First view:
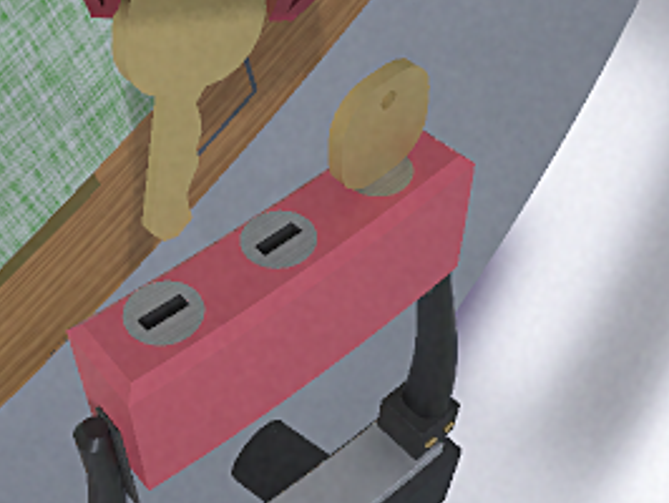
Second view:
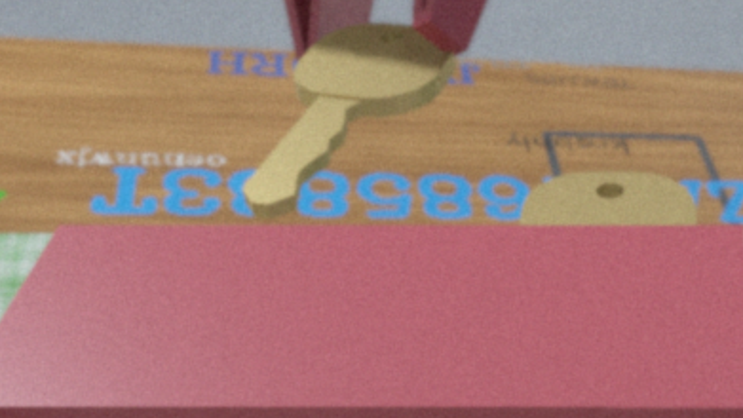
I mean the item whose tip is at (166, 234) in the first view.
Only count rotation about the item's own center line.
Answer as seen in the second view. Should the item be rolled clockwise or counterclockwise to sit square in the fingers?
Counterclockwise
